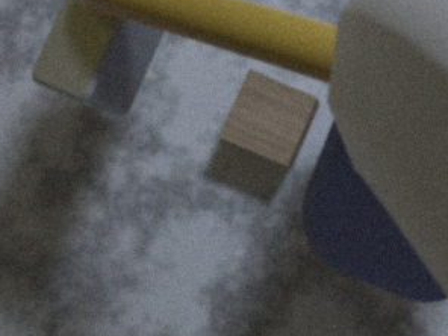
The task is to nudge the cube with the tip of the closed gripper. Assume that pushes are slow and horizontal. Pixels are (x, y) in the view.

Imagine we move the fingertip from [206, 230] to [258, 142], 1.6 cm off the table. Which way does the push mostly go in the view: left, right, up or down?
up

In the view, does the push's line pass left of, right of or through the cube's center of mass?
Through it

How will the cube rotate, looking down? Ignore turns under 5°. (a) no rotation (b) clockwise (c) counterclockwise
a
